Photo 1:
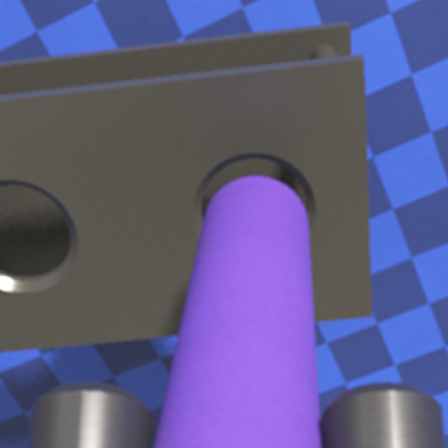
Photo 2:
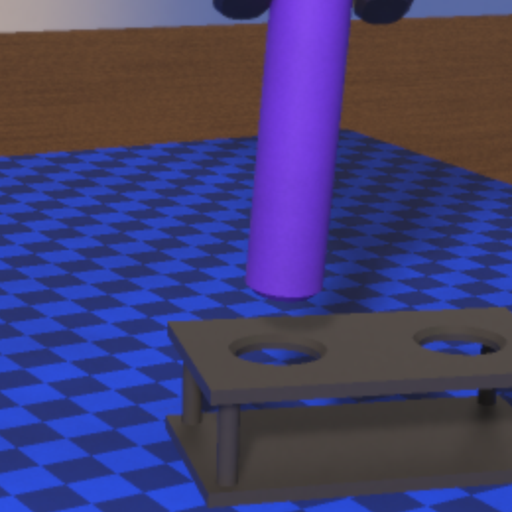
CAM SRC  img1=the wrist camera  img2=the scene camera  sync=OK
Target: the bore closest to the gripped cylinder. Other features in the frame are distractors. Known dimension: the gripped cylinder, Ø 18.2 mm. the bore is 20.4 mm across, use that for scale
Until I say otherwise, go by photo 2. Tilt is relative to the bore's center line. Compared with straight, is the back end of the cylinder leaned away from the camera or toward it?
Toward the camera
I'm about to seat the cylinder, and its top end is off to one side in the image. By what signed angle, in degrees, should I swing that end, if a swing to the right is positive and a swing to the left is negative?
-3°
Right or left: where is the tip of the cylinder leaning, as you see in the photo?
left
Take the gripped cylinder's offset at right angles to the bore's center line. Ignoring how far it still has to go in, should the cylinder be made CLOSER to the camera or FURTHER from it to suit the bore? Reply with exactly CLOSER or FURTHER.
FURTHER
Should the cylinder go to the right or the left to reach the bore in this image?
The left
